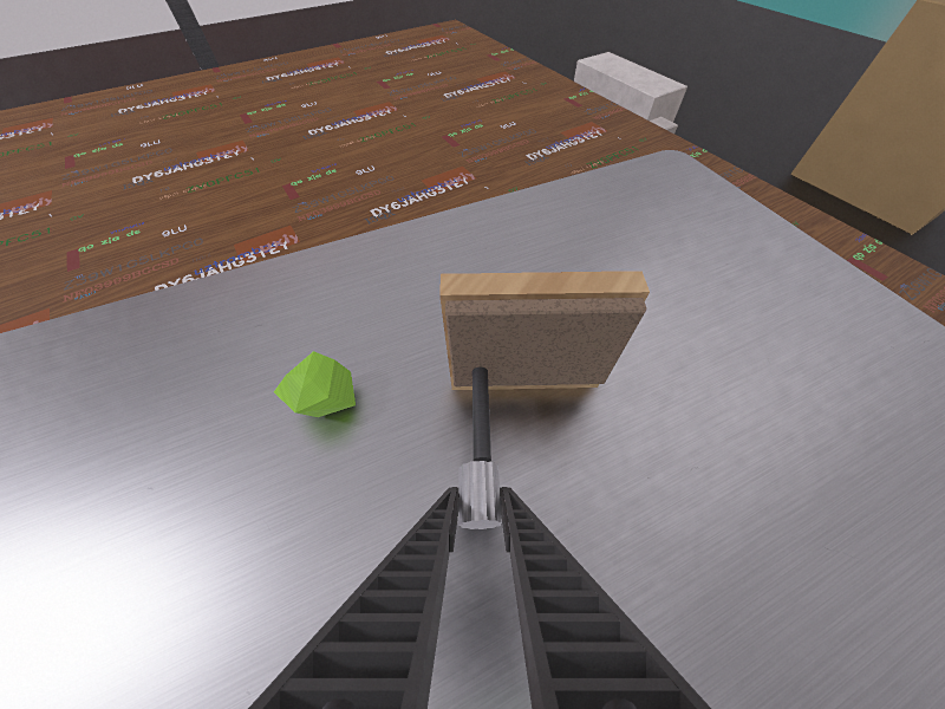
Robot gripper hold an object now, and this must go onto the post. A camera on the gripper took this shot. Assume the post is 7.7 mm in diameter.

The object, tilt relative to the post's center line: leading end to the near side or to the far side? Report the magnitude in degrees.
Far side, 2°
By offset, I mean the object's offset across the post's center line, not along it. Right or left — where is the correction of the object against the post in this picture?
Right
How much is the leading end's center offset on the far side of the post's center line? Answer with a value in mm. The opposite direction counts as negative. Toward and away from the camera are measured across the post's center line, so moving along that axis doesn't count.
1
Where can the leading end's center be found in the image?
(478, 467)
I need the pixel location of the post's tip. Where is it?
(482, 460)
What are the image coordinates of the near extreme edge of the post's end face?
(482, 457)
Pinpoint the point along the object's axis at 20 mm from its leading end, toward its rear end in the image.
(480, 518)
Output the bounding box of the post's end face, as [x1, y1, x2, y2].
[473, 457, 491, 463]
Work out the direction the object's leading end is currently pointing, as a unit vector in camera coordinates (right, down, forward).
[-0.04, -0.81, 0.59]
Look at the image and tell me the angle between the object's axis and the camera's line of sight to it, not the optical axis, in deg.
71°
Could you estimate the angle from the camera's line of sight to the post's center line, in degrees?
72°
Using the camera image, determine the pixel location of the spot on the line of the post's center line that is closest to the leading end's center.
(482, 466)
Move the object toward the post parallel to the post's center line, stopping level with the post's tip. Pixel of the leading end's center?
(478, 461)
